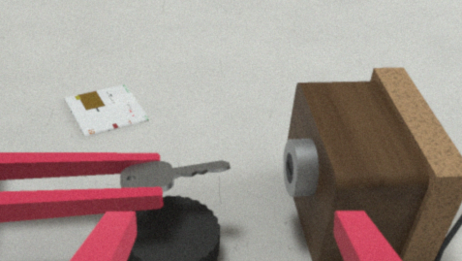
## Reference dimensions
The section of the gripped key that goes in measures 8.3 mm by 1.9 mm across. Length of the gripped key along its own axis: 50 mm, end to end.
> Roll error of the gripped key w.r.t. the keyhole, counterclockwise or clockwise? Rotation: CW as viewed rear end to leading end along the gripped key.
Counterclockwise
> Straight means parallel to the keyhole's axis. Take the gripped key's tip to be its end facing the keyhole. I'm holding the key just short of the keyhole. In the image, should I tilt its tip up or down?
Down
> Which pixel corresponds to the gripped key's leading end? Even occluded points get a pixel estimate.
(229, 165)
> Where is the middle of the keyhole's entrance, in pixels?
(289, 168)
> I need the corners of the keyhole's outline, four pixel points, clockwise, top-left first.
(287, 159), (291, 172), (291, 176), (287, 164)
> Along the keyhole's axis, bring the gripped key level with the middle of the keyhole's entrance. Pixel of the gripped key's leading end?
(288, 163)
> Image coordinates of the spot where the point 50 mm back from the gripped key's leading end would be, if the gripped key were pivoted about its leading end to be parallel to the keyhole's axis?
(119, 169)
